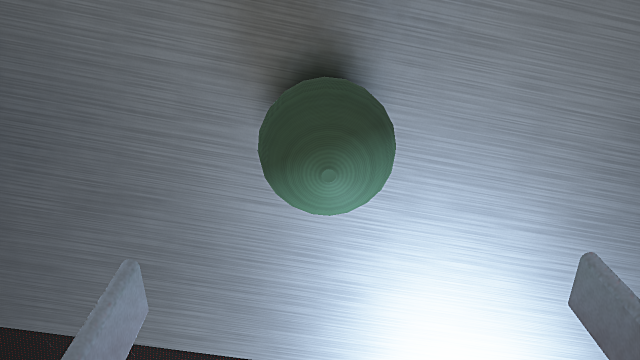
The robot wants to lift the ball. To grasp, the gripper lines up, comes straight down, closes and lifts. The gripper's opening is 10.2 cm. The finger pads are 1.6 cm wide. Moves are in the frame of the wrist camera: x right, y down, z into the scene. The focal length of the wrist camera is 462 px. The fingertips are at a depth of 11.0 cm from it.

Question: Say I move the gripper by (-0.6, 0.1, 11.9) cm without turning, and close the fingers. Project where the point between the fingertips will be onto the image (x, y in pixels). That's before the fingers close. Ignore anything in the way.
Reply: (326, 231)

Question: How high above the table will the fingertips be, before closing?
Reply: 4.7 cm

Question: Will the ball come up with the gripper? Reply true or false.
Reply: false
